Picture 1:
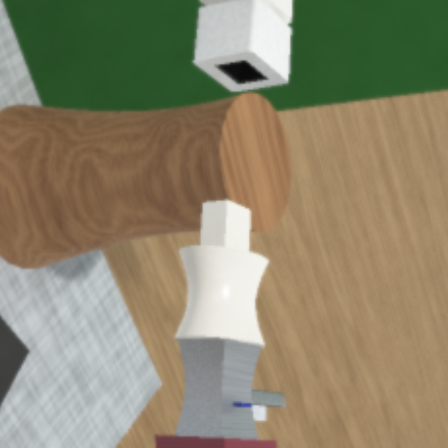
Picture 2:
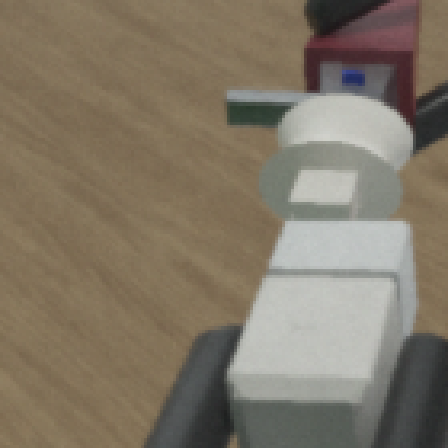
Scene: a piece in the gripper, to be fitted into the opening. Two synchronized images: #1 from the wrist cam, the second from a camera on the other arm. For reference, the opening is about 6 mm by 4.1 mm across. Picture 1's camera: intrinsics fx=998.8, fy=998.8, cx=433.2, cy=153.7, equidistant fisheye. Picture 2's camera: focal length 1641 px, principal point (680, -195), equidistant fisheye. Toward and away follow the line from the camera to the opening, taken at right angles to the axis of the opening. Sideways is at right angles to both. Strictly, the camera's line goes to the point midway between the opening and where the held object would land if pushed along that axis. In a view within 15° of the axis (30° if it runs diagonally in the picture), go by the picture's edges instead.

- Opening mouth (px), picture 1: (241, 72)
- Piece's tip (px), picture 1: (227, 206)
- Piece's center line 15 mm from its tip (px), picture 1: (221, 319)
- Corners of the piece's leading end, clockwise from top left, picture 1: (202, 202), (227, 199), (250, 209), (226, 212)
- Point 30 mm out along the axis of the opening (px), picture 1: (230, 300)
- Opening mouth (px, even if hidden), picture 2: (351, 266)
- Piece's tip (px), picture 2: (320, 219)
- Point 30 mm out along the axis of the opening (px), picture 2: (397, 112)
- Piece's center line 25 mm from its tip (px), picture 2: (353, 112)
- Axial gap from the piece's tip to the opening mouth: 16.0 mm
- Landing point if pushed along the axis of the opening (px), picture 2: (289, 309)
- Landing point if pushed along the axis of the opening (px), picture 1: (233, 94)
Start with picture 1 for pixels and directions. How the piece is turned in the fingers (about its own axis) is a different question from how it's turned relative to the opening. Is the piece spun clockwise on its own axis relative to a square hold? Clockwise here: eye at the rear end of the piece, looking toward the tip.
No
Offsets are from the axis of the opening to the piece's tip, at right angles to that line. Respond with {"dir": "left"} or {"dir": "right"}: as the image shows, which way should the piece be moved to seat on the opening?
{"dir": "right"}
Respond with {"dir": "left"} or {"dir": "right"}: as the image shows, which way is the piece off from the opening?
{"dir": "left"}
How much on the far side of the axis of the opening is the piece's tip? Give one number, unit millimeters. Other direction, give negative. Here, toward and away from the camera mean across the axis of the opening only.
7.4
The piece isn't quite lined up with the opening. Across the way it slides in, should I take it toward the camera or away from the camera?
toward
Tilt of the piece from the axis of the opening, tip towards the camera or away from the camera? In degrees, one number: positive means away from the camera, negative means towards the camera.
-3
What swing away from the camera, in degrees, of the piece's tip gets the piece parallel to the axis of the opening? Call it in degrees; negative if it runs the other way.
3
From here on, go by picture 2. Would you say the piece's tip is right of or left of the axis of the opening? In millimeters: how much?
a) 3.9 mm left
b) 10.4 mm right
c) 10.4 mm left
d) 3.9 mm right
a
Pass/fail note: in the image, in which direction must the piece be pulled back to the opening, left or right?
Right
